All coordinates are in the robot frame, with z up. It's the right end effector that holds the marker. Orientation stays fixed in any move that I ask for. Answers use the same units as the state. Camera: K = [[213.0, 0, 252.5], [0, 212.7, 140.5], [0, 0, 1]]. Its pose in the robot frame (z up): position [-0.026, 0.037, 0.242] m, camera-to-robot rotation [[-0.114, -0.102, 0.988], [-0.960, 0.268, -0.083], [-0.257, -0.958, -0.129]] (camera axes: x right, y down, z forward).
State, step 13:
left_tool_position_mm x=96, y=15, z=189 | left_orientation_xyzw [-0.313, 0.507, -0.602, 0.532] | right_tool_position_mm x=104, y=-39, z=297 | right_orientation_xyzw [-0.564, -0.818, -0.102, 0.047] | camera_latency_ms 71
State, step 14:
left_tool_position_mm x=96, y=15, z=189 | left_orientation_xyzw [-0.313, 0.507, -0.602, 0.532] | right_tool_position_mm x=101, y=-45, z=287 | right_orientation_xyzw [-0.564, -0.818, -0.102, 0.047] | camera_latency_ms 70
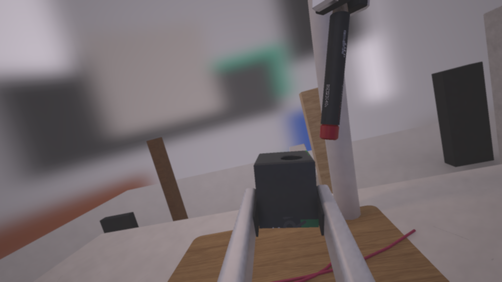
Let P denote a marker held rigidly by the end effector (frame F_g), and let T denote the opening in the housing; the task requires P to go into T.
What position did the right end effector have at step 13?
x=104, y=-39, z=297
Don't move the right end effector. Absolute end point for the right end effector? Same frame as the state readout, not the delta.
x=101, y=-45, z=287
